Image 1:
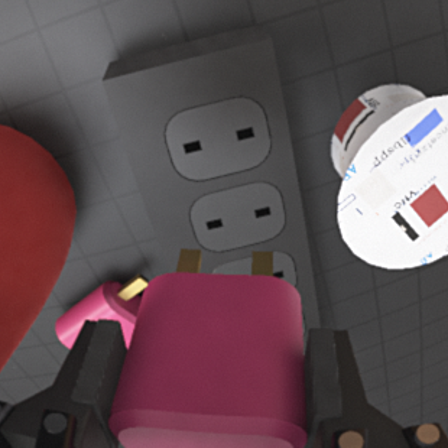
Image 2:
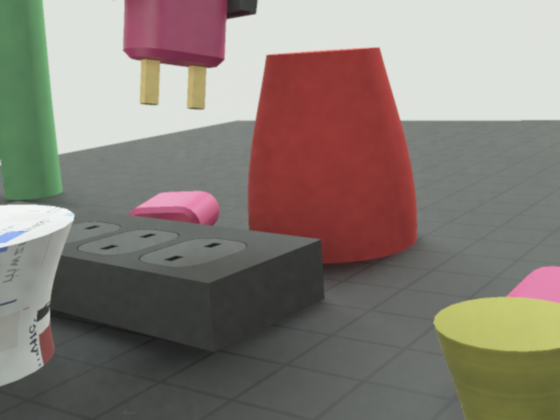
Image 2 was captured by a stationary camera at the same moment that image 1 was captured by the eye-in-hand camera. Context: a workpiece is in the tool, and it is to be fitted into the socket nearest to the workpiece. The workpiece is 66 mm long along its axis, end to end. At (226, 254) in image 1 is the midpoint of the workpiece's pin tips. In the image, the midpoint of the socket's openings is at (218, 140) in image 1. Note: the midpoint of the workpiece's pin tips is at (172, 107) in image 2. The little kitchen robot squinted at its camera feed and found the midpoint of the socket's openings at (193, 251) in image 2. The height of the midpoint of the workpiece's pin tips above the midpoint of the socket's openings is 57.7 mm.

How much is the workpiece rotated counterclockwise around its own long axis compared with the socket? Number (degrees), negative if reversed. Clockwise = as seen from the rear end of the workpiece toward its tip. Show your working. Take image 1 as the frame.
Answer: Across its tip, its midline runs from (181, 252) to (272, 255)
Matched to the socket, that would run from (183, 258) to (272, 248)
So it's rolled about 11° clockwise
Answer: -11

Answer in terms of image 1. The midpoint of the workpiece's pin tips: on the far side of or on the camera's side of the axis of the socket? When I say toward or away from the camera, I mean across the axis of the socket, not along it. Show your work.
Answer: Image 1: tip at (226, 254), socket at (218, 140)
Image 2: tip at (172, 107), socket at (193, 251)
Let g be the gap along the axis, d the offset away from image 1's camera, and s the offset to the right in image 1
s ≈ -5.2 mm
In image 1 it looks 35.0 mm out along the axis: 0.44 g + 0.9 d + 0.03 s = 35.0
In image 2 it looks 58.7 mm out along the axis: 0.97 g + 0.19 d - 0.16 s = 58.7
Solving: g = 57.5 mm, d = 10.9 mm
Answer: far side

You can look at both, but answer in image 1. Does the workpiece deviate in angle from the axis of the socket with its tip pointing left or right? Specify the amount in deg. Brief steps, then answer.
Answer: Tip at (226, 254)
50 mm back along its center line: (211, 391)
If it were straight, that would be at (251, 384)
The difference has a component of 40.2 px left
At about 4.31 px/mm, that's 40.2 / 4.31 = 9.3 mm
Its rear end leans asin(9.3 / 50) = 11° that way, so its tip points right
Answer: 11° right

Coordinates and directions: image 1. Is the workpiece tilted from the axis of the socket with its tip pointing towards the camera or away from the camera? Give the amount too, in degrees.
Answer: 1° towards
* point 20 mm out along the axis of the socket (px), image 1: (224, 164)
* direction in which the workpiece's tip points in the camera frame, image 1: [0.09, -0.41, 0.91]
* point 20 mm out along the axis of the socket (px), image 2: (189, 203)
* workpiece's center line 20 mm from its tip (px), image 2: (174, 57)
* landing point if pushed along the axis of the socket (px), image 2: (185, 245)
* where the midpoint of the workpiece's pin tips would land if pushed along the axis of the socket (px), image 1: (210, 165)

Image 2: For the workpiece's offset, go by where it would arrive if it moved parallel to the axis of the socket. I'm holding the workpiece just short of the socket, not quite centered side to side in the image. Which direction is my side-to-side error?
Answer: Leftward.

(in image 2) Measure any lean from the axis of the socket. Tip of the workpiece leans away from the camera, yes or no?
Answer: No
